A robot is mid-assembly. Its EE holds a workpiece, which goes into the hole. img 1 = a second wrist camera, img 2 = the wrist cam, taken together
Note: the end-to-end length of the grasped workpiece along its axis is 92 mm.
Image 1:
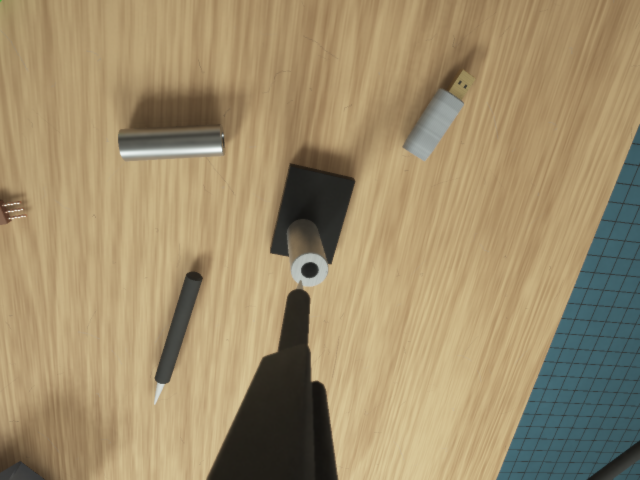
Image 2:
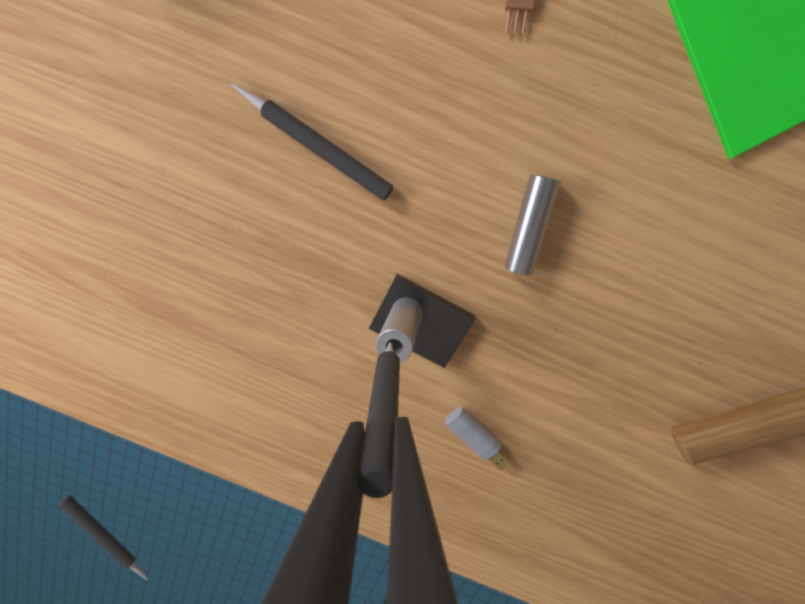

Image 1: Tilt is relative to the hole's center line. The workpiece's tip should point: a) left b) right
a
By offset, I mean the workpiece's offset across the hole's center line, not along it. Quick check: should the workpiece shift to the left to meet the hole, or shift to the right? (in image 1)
It should shift to the right.
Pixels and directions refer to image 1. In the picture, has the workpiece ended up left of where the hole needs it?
Yes
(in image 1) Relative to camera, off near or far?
Far
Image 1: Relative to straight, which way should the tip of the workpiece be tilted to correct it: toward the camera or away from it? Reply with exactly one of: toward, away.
toward
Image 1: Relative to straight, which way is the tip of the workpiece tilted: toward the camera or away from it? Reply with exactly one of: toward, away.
away
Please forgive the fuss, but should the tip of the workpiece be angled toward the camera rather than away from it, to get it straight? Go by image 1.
Yes
